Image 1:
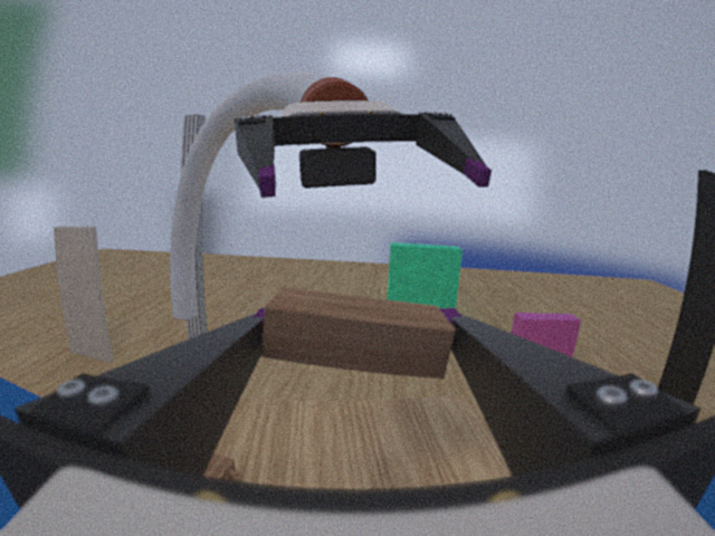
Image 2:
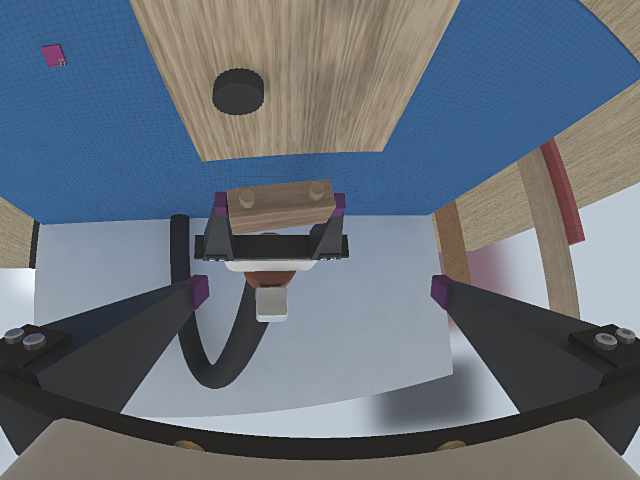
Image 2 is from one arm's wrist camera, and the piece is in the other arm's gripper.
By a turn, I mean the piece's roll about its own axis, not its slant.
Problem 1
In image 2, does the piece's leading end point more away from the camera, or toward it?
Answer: toward
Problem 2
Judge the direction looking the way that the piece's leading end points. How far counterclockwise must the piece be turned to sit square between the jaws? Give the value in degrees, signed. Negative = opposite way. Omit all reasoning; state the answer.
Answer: 8
